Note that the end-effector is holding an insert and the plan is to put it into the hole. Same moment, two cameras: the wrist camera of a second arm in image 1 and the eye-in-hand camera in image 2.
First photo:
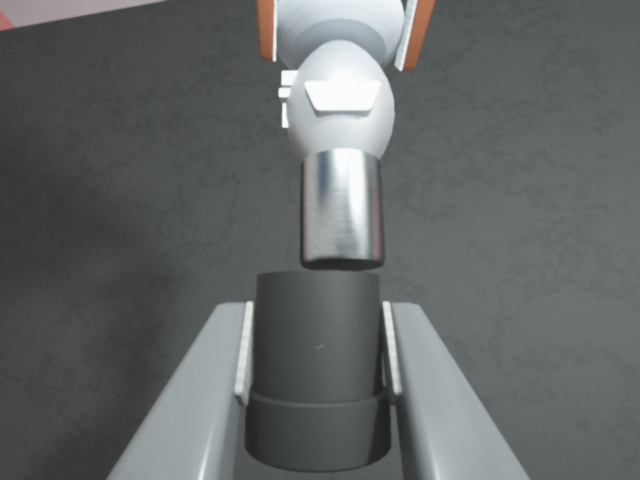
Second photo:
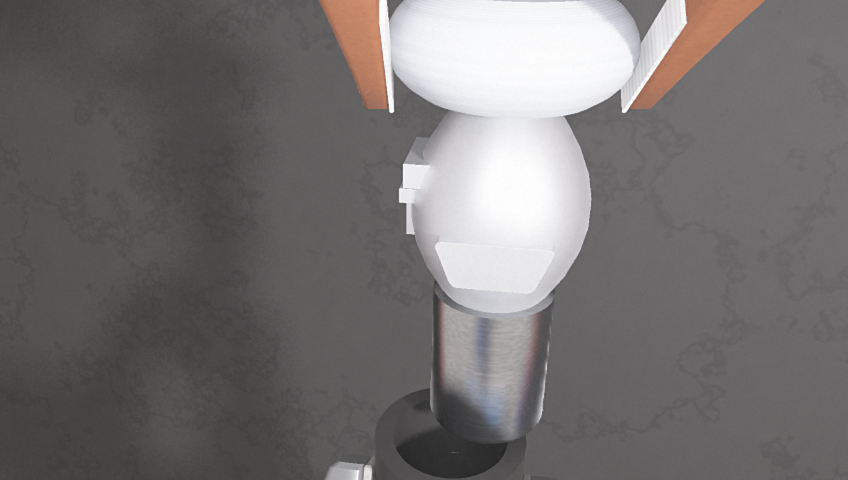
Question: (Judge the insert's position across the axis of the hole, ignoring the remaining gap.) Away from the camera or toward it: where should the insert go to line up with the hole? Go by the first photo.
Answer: Toward it
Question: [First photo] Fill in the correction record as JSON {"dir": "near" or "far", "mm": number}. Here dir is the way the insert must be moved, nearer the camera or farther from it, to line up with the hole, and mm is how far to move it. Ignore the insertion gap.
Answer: {"dir": "near", "mm": 5.6}
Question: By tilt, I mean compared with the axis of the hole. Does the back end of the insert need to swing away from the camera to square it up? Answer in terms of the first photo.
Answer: No
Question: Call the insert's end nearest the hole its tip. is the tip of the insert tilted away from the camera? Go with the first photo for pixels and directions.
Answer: no
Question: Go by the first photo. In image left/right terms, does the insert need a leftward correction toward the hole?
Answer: Yes
